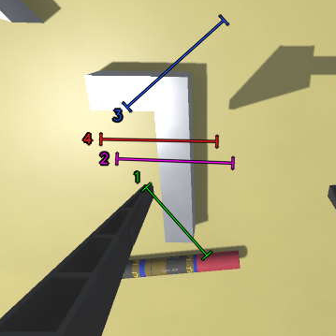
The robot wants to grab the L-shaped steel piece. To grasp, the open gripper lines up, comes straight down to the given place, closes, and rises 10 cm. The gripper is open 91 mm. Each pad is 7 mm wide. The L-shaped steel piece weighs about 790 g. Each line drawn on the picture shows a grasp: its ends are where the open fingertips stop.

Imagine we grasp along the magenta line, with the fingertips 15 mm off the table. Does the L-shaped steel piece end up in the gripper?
Yes
